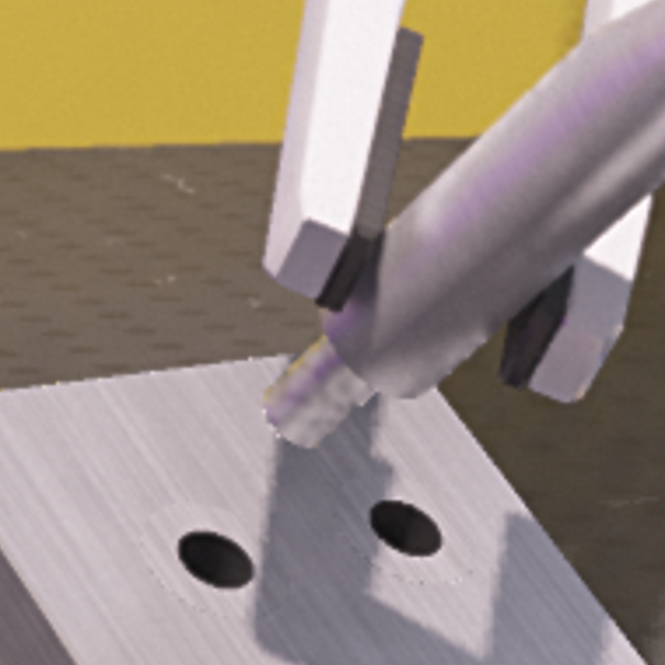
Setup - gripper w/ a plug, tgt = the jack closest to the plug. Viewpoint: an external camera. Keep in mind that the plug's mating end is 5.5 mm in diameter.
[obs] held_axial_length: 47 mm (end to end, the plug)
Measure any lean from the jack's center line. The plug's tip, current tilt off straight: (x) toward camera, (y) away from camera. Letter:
y
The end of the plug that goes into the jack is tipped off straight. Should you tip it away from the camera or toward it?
toward
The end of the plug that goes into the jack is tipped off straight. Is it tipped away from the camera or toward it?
away
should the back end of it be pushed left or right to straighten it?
left
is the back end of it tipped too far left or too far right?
right
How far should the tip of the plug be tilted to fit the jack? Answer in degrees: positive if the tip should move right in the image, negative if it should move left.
+16°
